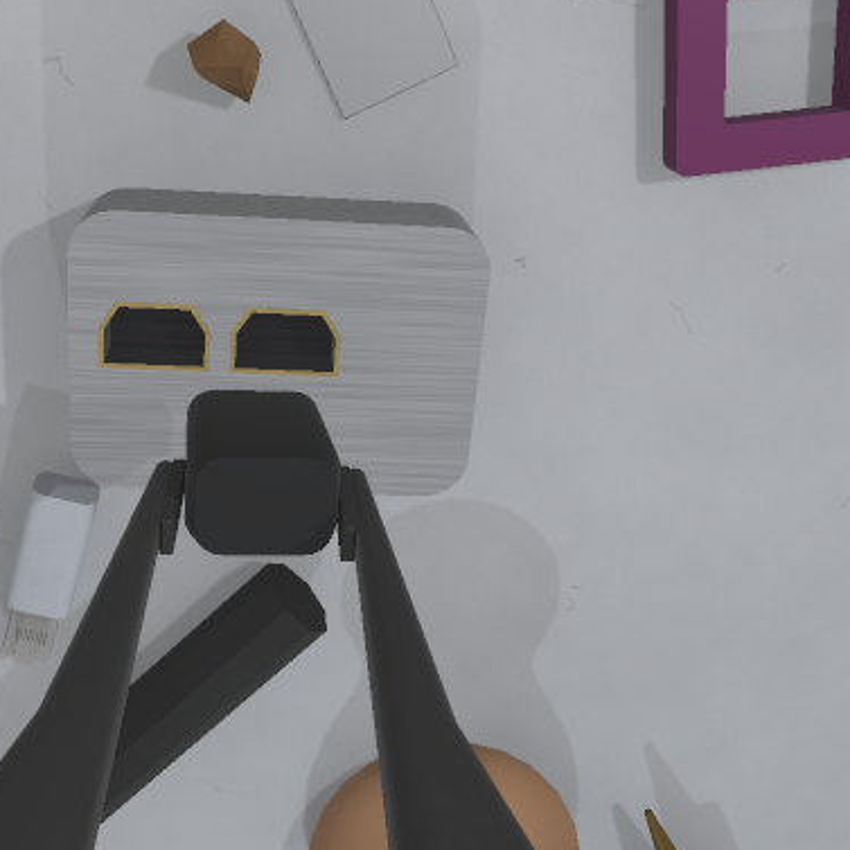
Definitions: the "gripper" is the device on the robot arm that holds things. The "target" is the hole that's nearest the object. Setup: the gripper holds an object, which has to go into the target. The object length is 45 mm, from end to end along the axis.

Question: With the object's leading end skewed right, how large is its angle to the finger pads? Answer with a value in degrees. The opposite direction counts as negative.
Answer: -4

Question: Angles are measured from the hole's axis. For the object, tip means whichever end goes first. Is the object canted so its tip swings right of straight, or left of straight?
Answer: Left

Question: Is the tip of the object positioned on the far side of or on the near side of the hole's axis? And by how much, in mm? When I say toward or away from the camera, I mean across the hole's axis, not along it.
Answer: far side, 3.3 mm

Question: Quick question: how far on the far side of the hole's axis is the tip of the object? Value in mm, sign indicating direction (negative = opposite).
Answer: 3.3

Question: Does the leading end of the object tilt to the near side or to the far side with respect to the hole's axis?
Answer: far side

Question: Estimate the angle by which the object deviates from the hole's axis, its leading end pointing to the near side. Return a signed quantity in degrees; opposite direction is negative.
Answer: -9

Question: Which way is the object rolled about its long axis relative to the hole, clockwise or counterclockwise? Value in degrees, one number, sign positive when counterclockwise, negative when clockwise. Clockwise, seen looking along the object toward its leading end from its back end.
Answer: 0
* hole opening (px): (285, 342)
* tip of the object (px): (249, 420)
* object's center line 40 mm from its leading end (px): (263, 494)
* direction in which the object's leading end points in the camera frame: [-0.12, -0.20, 0.97]
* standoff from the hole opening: 32.6 mm
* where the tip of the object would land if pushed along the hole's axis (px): (252, 357)
